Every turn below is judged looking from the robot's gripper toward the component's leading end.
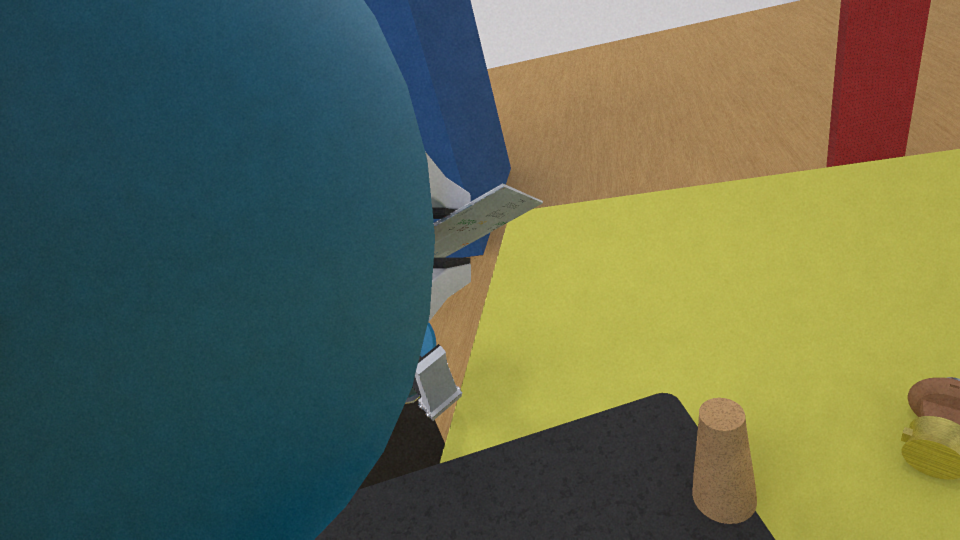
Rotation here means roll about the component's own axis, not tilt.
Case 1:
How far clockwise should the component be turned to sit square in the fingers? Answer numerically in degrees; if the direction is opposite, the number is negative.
28
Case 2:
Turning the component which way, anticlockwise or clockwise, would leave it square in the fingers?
clockwise
